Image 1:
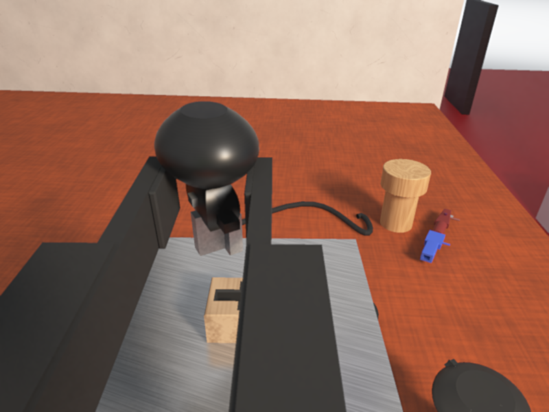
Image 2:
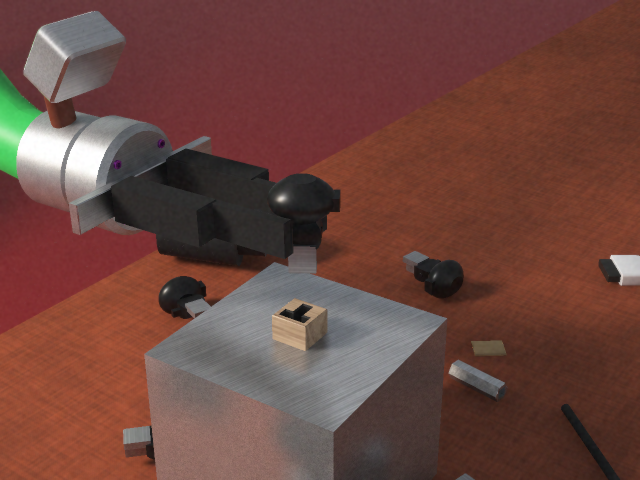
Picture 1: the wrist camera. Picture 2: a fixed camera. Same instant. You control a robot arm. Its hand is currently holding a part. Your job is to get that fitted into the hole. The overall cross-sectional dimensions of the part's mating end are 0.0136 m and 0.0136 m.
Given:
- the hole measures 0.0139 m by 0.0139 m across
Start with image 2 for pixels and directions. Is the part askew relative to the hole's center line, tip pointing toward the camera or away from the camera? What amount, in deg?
Toward, 1 degree
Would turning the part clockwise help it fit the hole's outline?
Yes.
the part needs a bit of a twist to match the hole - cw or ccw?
cw
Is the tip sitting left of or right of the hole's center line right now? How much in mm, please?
Right, 2 mm
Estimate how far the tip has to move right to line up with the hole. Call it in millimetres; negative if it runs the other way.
-2
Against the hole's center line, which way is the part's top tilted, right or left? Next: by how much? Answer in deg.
Left, 1 degree
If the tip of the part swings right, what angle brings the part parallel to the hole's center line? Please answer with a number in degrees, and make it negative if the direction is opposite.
-1
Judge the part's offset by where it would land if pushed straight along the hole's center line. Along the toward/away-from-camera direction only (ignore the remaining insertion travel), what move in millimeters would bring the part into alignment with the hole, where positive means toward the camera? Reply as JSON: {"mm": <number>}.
{"mm": 5}
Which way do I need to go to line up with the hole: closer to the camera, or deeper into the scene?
Closer to the camera.
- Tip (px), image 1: (216, 246)
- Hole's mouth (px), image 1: (235, 295)
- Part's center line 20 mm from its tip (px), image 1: (211, 196)
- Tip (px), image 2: (303, 267)
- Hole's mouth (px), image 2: (299, 311)
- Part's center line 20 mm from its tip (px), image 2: (302, 231)
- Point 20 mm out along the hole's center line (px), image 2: (299, 277)
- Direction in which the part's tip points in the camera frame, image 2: [0.02, 0.89, 0.46]
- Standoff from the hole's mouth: 23 mm
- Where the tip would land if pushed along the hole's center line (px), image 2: (304, 306)
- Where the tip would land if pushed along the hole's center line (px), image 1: (220, 296)
